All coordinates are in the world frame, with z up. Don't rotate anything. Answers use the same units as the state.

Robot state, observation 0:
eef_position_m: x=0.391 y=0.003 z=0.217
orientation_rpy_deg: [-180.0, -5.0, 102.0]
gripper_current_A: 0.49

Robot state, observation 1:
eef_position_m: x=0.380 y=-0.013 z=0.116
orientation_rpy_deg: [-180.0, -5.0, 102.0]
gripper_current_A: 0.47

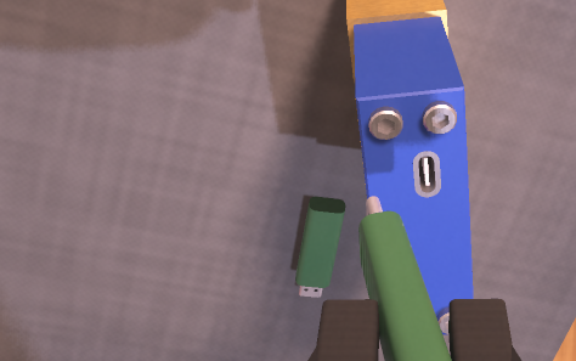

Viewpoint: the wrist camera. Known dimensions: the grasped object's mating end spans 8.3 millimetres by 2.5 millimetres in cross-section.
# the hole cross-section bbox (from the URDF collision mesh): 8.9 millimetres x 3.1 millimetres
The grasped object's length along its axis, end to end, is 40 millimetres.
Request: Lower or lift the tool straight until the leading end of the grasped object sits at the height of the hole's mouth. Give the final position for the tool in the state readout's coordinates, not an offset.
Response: x=0.380 y=-0.013 z=0.105

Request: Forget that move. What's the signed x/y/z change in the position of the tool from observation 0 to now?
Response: x=-0.011 y=-0.016 z=-0.101

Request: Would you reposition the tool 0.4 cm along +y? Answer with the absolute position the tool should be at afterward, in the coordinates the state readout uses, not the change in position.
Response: x=0.380 y=-0.009 z=0.116

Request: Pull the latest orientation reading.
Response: [-180.0, -5.0, 102.0]
